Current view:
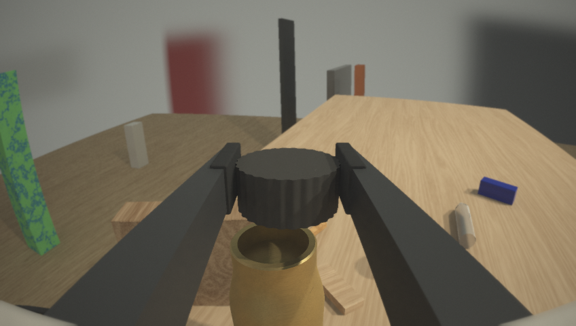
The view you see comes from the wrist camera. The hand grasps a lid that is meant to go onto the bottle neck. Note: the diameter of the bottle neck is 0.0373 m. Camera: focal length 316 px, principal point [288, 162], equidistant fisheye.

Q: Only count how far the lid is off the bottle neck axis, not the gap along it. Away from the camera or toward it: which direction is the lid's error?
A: Away from the camera.

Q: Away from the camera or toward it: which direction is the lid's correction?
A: Toward the camera.

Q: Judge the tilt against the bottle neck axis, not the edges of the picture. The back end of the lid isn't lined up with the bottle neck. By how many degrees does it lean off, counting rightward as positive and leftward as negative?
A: +1.6°

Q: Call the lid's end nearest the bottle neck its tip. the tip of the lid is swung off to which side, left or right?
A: left

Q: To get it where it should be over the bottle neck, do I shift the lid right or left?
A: left

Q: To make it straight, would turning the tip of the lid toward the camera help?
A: No

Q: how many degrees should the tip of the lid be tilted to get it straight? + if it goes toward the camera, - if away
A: -2.9°
